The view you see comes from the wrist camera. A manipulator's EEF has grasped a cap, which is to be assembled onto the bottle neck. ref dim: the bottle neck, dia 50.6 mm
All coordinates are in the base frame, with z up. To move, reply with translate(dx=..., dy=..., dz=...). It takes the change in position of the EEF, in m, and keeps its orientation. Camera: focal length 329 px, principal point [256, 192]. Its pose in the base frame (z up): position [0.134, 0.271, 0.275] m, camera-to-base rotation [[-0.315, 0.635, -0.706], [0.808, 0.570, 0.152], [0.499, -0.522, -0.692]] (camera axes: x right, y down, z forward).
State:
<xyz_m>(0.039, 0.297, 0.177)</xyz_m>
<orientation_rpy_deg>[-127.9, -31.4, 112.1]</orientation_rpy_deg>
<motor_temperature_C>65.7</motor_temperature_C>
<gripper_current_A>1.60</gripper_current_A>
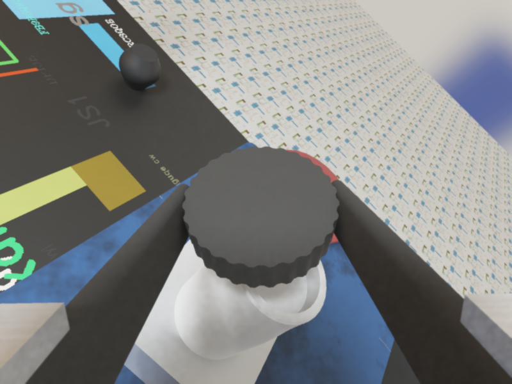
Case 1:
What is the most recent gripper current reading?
1.60 A
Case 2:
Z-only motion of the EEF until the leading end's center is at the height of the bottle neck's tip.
translate(dx=0.000, dy=0.000, dz=-0.021)
